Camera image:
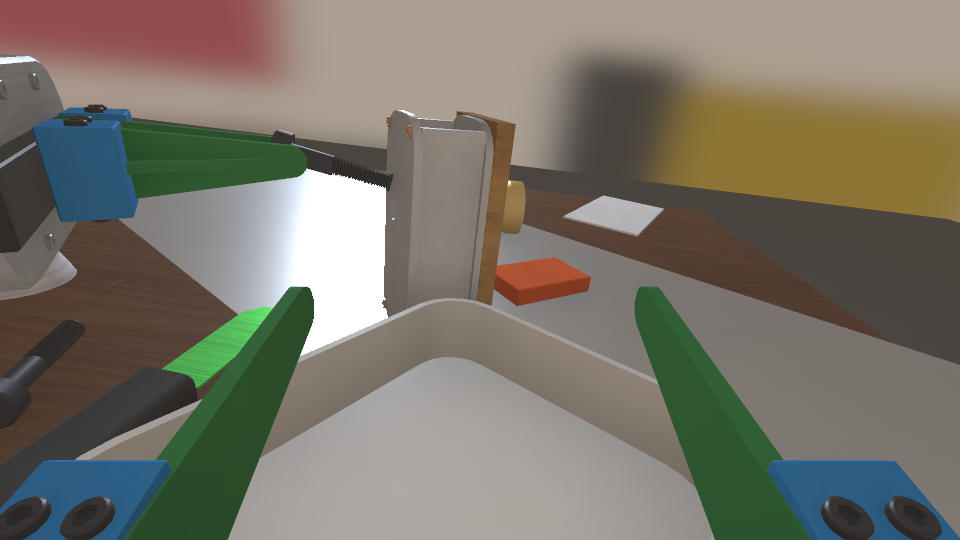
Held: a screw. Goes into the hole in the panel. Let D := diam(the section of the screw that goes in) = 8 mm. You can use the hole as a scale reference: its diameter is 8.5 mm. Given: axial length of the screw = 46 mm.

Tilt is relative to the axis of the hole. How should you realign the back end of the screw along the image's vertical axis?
Tilt it down
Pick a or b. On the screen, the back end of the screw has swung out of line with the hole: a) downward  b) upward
b
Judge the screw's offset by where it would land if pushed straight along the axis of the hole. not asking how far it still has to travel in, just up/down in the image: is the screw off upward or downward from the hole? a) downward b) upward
b
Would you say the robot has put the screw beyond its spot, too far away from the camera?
No
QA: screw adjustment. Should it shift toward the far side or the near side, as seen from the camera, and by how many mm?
Far side, 3.4 mm
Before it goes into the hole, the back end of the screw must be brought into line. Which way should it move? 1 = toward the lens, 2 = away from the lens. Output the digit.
1
